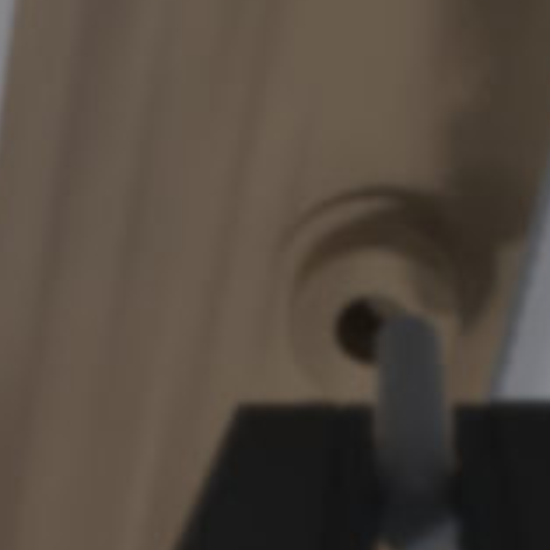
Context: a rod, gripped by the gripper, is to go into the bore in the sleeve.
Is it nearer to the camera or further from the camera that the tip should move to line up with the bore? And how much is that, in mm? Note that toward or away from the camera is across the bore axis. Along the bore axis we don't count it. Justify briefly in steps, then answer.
Tip at (408, 343), bore at (373, 330)
Gap along the axis ≈ 8.5 mm
Pushed straight in, it lands at (406, 304)
Its miss has a component of 25.3 px nearer to the camera
Scale that way ≈ 10.13 px/mm
Offset = 25.3 / 10.13 = 2.5 mm
Answer: further, 2.5 mm
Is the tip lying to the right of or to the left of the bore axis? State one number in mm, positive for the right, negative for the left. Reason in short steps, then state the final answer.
Tip at (408, 343), bore at (373, 330)
Gap along the axis ≈ 8.5 mm
Pushed straight in, it lands at (406, 304)
Its miss has a component of 33.0 px to the right
Scale that way ≈ 11.07 px/mm
Offset = 33.0 / 11.07 = 3.0 mm
Answer: 3.0
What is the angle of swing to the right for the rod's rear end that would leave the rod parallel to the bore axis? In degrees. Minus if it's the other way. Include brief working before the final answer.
Tip at (408, 343)
30 mm back along its center line: (417, 523)
If it were straight, that would be at (417, 523)
The difference has a component of 0.0 px to the left
At about 14.85 px/mm, that's 0.0 / 14.85 = 0.0 mm
Its rear end leans asin(0.0 / 30) = 0° that way
Answer: 0
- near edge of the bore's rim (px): (372, 294)
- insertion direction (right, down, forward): [0.11, -0.32, 0.94]
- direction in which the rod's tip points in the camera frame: [0.11, -0.32, 0.94]
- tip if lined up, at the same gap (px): (373, 370)
